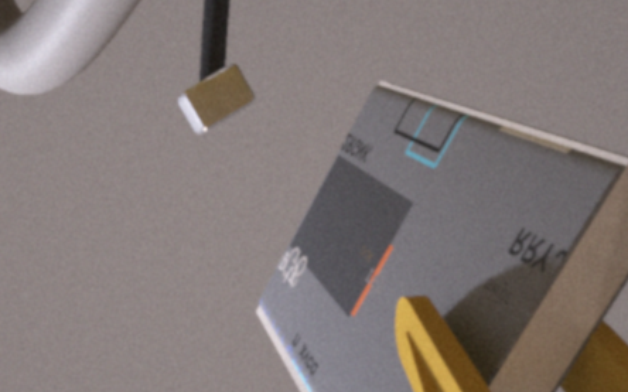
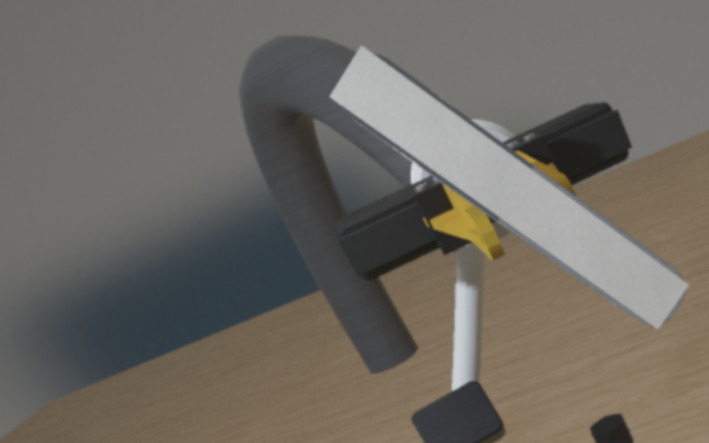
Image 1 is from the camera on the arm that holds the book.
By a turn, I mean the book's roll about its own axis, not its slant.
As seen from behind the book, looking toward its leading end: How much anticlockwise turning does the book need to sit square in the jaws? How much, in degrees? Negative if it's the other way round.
30

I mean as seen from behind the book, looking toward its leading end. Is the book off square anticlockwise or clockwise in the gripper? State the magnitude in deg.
clockwise, 30°
